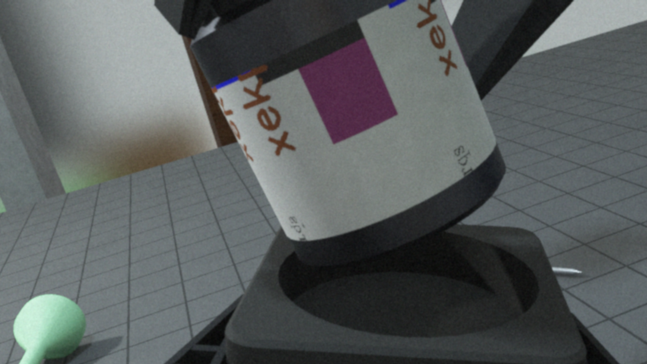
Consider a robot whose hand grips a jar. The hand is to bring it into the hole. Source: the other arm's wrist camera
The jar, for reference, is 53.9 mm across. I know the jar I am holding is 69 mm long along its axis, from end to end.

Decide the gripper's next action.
Swing the jar's back end 26 degrees to the right, pivoting on its leading end. Move the jar 4.2 mm toward the viewer. Then push it straight in.
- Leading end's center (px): (402, 215)
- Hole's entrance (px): (407, 273)
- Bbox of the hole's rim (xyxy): [278, 227, 538, 337]
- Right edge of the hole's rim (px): (537, 279)
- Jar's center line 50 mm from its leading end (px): (312, 16)
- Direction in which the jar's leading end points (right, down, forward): [0.41, 0.86, 0.30]
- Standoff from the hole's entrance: 13.4 mm
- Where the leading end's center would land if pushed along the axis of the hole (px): (400, 265)
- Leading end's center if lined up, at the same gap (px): (410, 221)
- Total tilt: 26 degrees
